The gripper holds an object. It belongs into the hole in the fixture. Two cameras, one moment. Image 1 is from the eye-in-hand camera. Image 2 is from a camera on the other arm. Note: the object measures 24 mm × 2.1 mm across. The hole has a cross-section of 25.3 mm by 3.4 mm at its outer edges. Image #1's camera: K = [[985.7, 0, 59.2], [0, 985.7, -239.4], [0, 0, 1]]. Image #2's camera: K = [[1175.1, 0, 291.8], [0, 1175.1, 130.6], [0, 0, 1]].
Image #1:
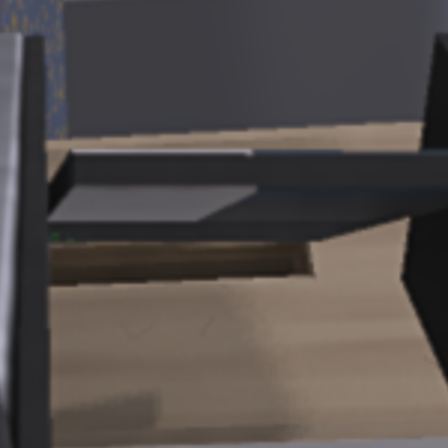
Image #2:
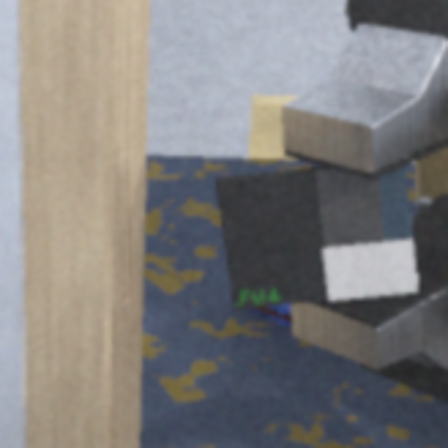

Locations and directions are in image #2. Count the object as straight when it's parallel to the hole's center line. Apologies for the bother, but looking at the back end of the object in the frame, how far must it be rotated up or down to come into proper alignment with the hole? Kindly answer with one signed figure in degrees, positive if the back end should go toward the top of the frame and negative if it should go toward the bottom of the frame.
-12°
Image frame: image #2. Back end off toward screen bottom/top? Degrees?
Toward screen top, 12°
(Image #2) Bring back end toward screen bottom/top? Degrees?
Toward screen bottom, 12°
